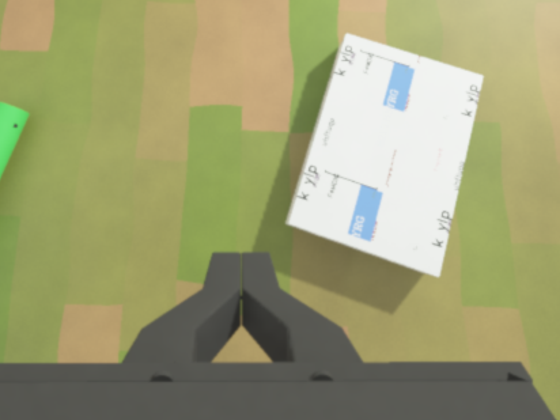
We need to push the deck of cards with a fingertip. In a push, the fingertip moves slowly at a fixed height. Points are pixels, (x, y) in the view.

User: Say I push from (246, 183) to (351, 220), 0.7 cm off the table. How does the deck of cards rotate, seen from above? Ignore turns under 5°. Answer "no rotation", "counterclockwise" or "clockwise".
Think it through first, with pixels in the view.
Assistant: In the view, it goes mostly right.
The center of mass is at (384, 149).
The push's line passes below the center of mass.
Pushing right, below the center of mass, turns it counterclockwise.
Answer: counterclockwise
